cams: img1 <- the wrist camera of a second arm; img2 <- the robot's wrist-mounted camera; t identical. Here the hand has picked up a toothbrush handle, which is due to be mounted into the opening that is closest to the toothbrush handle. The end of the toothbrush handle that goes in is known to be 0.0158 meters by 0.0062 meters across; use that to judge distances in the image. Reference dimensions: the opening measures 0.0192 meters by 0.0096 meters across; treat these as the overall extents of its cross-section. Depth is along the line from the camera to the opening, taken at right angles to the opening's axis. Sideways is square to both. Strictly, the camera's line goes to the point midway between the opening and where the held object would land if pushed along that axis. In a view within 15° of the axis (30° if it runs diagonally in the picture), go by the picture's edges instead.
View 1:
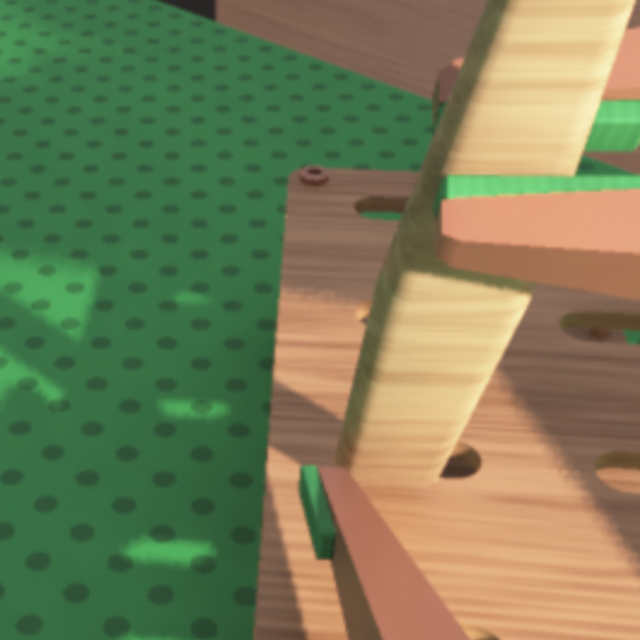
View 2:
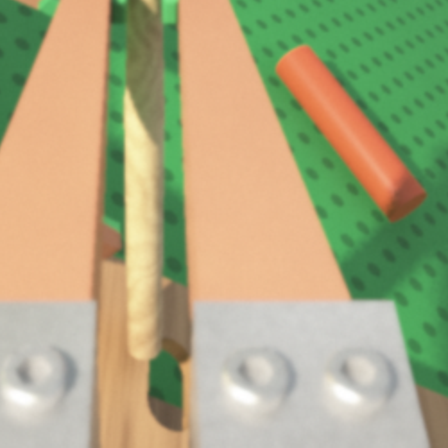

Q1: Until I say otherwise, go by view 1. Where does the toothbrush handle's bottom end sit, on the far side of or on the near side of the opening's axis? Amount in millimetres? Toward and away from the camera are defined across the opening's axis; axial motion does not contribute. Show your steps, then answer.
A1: View 1: leading end at (384, 473), opening at (419, 455)
View 2: leading end at (144, 337), opening at (170, 382)
Let g be the gap along the axis, d the offset away from view 1's camera, and s the offset to the right in view 1
s ≈ -4.7 mm
In view 1 it looks -3.6 mm out along the axis: 0.76 g + 0.65 d + 0.01 s = -3.6
In view 2 it looks -9.0 mm across the axis (right is positive): 0.9 d + 0.43 s = -9.0
Solving: g = 2.0 mm, d = -7.8 mm
=> 7.8 mm to the near side
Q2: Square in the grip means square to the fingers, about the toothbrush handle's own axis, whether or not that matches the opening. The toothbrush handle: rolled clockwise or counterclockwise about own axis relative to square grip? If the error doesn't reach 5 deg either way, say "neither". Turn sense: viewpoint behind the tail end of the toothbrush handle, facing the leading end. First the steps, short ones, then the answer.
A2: Across its leading end, its midline runs from (353, 472) to (415, 474)
Square in the fingers, that would run from (353, 472) to (415, 474)
So it's rolled about 0°
=> neither
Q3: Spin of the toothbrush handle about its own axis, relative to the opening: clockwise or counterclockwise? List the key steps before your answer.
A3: Across its leading end, its midline runs from (353, 472) to (415, 474)
Matched to the opening, that would run from (353, 471) to (415, 476)
So it's rolled about 2° counterclockwise
=> counterclockwise
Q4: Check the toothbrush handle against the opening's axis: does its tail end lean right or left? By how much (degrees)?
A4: 4 deg right
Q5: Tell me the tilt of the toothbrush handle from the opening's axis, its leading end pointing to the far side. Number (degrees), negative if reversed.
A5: 29
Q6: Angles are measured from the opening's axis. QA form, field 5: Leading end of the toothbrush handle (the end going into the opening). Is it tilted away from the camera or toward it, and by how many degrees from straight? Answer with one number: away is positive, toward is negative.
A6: 29°
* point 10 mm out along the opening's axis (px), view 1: (428, 406)
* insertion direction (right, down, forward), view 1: [0.03, 0.75, 0.66]
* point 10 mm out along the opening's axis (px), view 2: (198, 353)
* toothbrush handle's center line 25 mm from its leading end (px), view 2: (144, 243)
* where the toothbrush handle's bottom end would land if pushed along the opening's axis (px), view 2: (139, 343)
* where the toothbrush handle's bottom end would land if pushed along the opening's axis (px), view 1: (382, 482)
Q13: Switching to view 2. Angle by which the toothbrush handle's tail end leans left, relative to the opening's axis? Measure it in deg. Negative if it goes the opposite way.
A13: 25
